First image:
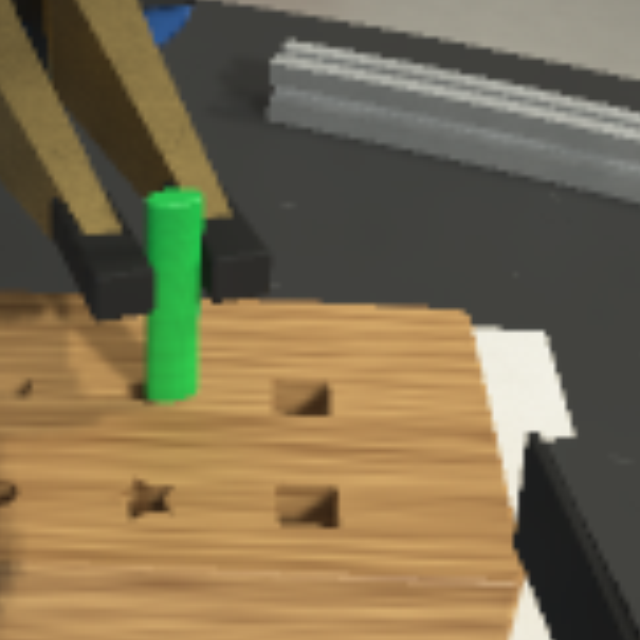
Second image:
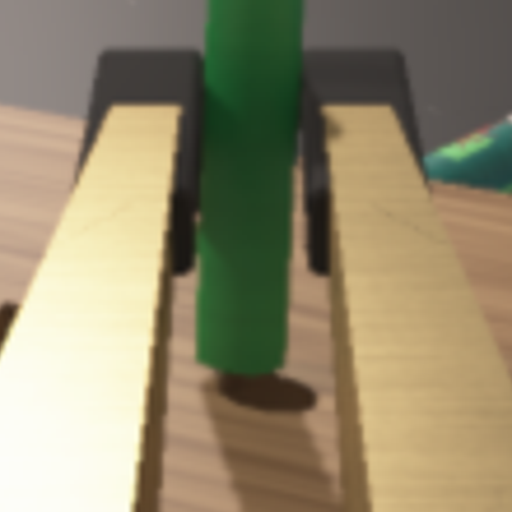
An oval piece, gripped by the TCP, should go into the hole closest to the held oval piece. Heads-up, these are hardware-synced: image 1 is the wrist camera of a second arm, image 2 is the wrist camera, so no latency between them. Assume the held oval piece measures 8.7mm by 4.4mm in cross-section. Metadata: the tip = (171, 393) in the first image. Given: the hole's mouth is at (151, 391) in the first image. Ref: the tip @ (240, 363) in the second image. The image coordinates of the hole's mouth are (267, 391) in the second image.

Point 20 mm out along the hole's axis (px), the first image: (153, 288)
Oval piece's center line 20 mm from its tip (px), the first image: (172, 297)
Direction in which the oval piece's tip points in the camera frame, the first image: [0.03, 0.69, 0.73]
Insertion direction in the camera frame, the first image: [0.01, 0.76, 0.65]
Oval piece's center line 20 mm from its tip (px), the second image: (248, 166)
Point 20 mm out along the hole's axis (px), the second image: (267, 202)
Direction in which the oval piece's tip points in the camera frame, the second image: [-0.04, 0.97, 0.23]
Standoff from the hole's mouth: 1.0 mm
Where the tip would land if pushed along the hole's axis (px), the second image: (240, 373)
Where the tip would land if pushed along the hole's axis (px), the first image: (171, 399)
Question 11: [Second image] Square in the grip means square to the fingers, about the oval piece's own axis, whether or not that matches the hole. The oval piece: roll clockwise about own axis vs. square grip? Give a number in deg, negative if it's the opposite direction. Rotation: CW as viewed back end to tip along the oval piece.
5
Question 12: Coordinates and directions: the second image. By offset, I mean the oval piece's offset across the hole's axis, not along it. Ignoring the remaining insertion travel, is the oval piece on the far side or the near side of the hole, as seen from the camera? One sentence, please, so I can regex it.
It is on the far side.
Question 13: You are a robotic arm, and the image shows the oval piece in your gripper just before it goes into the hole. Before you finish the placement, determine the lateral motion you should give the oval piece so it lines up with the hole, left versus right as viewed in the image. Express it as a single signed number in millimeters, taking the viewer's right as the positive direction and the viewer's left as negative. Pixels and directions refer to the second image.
+2.5 mm
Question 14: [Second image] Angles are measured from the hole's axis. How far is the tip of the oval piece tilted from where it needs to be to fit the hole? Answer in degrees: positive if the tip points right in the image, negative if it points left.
-2°
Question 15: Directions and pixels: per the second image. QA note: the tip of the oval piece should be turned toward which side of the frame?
Right
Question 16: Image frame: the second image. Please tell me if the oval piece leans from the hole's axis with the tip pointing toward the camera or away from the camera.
Toward
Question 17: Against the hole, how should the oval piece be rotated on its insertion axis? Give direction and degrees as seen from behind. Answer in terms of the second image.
Clockwise 15°
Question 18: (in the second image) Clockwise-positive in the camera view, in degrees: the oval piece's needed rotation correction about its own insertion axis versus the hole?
15°
